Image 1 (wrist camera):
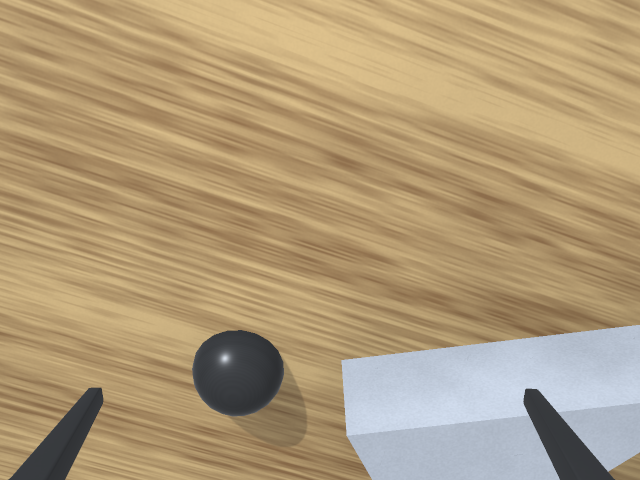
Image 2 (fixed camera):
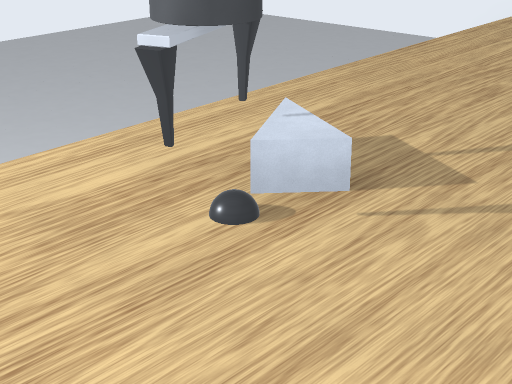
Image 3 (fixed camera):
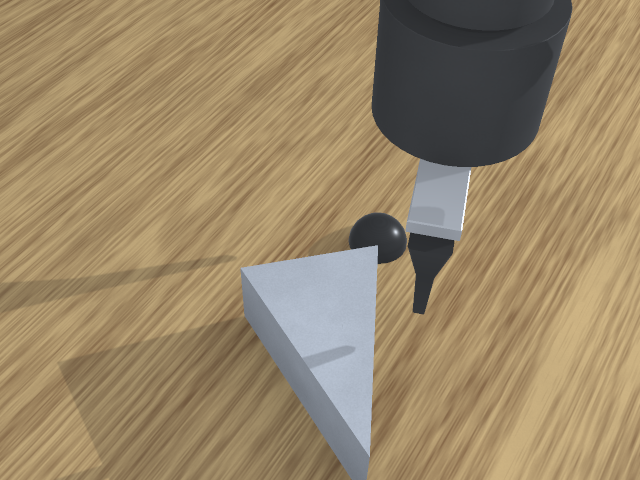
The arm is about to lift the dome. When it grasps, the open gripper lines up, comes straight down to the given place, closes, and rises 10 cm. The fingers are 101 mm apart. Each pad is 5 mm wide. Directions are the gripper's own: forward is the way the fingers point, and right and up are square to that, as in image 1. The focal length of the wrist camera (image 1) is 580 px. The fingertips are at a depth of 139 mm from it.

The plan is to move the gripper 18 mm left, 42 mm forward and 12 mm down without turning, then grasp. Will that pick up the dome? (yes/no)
no

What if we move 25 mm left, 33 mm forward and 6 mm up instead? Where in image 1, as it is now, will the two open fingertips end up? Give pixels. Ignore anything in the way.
(51, 303) and (401, 305)

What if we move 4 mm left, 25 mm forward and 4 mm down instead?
(121, 351) and (480, 352)
